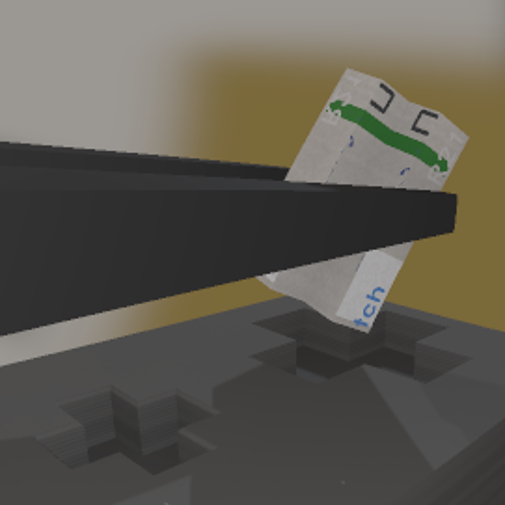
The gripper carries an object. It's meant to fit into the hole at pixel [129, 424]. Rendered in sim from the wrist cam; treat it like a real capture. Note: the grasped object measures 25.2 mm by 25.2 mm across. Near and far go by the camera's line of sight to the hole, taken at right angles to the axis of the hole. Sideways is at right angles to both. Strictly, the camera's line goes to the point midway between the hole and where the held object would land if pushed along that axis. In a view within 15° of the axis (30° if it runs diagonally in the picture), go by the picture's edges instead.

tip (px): [306, 296]
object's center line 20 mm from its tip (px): [356, 196]
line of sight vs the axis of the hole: 64 degrees
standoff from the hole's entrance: 11 mm
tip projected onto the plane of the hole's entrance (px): [304, 356]
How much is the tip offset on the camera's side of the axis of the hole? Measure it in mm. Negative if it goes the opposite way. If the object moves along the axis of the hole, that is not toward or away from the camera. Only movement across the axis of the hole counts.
-28
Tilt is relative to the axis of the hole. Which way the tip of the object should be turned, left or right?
It should be turned to the right.
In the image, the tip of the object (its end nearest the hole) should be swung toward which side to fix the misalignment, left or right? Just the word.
right
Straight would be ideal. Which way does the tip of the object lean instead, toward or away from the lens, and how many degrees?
Toward the lens, 4°
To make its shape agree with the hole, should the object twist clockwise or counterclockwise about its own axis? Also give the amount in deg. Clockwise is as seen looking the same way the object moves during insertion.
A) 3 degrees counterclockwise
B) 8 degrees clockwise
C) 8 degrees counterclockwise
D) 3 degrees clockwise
C
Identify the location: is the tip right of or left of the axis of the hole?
right
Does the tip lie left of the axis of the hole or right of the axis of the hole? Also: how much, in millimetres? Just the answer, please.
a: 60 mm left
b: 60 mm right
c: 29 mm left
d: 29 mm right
d
